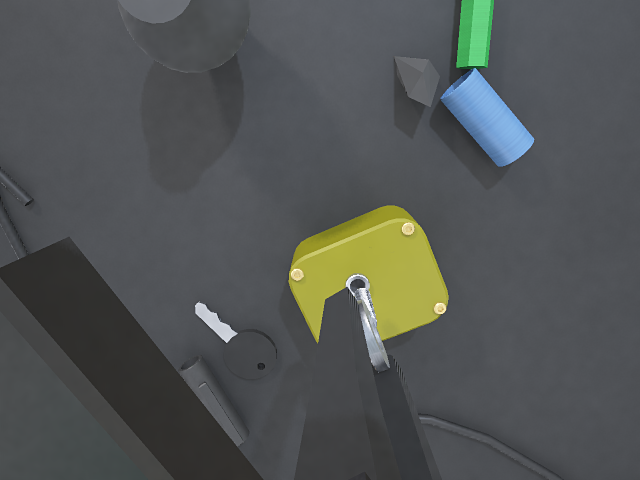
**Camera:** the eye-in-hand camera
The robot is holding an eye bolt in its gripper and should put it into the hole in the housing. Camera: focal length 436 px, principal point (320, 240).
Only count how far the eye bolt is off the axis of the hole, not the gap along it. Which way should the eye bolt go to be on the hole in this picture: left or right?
left

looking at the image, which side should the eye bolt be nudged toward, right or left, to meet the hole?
left
